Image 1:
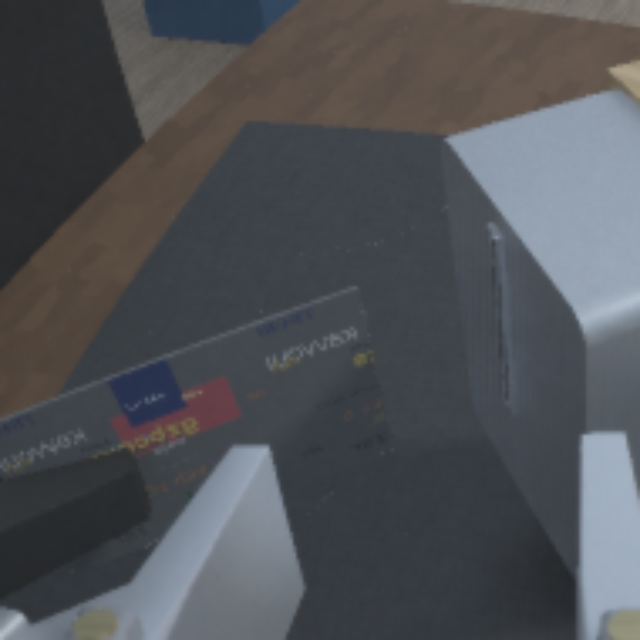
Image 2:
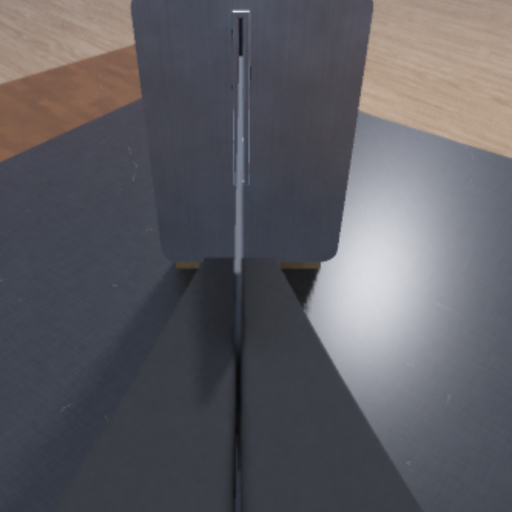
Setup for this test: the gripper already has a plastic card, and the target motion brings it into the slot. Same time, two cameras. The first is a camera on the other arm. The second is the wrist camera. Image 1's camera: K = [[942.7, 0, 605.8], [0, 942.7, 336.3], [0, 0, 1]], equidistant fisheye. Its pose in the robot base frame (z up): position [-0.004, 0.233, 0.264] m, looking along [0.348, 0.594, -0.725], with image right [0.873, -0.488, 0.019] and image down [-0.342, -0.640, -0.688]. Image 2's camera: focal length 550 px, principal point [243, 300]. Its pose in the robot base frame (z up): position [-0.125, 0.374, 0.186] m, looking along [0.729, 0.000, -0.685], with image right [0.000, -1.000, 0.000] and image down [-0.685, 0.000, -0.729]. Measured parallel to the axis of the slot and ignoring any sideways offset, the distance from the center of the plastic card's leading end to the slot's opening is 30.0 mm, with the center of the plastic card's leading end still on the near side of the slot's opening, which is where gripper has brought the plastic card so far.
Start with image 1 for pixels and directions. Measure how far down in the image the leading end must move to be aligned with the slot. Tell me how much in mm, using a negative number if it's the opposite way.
0.0
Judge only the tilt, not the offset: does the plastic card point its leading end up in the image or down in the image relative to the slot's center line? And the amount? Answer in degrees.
0°
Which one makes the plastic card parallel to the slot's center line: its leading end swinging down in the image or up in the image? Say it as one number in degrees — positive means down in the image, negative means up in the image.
0
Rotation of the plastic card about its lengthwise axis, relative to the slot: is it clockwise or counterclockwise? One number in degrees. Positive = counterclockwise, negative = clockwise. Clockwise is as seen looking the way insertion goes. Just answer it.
0
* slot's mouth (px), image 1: [498, 328]
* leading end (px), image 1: [377, 374]
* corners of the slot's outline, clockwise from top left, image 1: [489, 241], [492, 244], [506, 402], [504, 399]
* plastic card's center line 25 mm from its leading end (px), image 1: [273, 414]
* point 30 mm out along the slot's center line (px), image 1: [377, 374]
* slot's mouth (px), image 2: [241, 108]
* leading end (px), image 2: [241, 152]
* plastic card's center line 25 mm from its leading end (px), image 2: [240, 200]
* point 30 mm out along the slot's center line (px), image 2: [241, 152]
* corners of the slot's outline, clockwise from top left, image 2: [239, 23], [243, 23], [243, 177], [239, 177]
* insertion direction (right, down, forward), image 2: [0.00, -0.68, 0.73]
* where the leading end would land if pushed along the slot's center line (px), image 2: [241, 108]
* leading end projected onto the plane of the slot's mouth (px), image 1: [498, 329]
